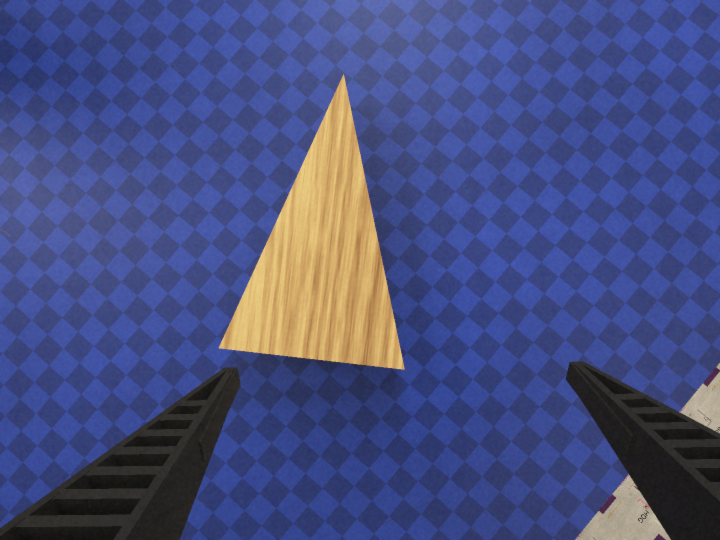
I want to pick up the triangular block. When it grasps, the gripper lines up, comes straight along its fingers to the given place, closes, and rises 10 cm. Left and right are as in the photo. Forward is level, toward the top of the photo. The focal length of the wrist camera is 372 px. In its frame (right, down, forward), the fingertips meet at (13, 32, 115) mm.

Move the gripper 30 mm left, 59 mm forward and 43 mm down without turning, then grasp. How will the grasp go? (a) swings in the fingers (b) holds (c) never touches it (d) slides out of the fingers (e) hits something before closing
b
